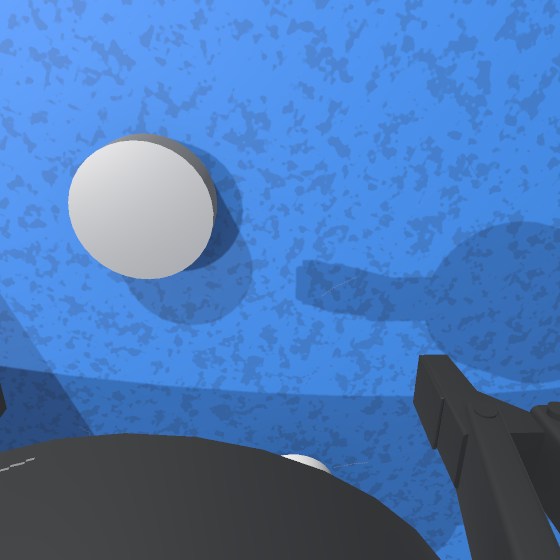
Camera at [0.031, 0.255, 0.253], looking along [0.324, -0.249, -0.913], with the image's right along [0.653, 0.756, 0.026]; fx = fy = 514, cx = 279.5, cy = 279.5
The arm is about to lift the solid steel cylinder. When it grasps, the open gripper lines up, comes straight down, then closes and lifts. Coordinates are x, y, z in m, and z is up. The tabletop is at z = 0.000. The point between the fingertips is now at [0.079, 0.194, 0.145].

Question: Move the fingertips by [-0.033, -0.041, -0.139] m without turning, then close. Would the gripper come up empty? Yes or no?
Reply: No

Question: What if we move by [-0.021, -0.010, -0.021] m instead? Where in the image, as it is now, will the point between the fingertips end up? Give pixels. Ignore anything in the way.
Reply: [141, 310]

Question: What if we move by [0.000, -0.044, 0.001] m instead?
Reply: [92, 474]

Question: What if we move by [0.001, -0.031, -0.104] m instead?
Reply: [185, 286]

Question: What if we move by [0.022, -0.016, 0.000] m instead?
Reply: [225, 465]

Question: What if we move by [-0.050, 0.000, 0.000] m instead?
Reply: [51, 240]

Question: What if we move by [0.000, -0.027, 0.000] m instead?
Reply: [136, 438]

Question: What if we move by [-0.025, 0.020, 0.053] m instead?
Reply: [146, 420]

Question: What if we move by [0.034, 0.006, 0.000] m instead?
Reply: [312, 447]
